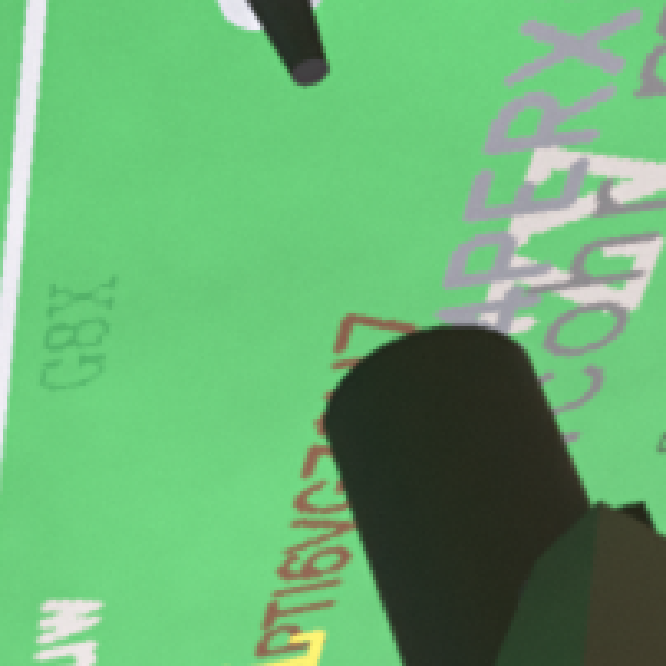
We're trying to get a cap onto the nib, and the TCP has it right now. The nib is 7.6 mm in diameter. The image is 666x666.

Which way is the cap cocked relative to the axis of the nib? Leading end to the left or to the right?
Right

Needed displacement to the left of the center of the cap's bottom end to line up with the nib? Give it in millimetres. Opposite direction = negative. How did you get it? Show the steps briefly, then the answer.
Leading end at (428, 398), nib at (310, 72)
Gap along the axis ≈ 24.4 mm
Pushed straight on, it lands at (289, 66)
Its miss has a component of 17.6 px to the left
Scale that way ≈ 17.3 px/mm
Offset = 17.6 / 17.3 = 1.0 mm
Answer: -1.0

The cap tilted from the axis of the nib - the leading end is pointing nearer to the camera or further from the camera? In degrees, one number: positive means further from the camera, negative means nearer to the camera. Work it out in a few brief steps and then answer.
If it were straight, the cap would be seen about 58° from end-on
It's seen about 51° from end-on
Its tail end leans 58 - 51 = 7° nearer to the camera, so its leading end points further from the camera
Answer: 7

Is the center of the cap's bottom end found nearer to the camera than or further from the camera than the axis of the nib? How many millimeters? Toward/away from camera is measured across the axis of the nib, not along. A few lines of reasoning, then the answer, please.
Leading end at (428, 398), nib at (310, 72)
Gap along the axis ≈ 24.4 mm
Pushed straight on, it lands at (289, 66)
Its miss has a component of 13.8 px nearer to the camera
Scale that way ≈ 11.25 px/mm
Offset = 13.8 / 11.25 = 1.2 mm
Answer: 1.2 mm nearer
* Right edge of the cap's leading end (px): (529, 357)
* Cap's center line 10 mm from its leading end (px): (483, 543)
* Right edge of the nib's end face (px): (328, 65)
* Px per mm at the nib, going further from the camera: 11.2
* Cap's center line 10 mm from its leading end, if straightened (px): (494, 554)
